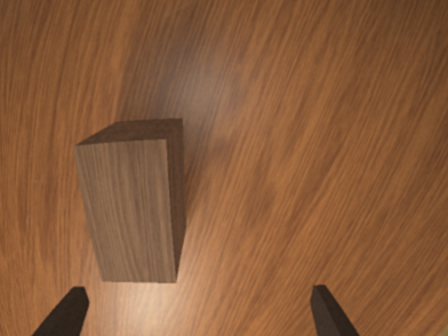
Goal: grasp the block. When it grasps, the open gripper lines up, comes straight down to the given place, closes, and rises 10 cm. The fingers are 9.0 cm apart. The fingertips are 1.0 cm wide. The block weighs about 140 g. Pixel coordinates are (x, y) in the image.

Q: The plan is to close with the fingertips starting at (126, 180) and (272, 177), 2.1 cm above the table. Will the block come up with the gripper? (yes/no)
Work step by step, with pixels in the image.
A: Way in: a finger hits the block at (104, 218).
Answer: no
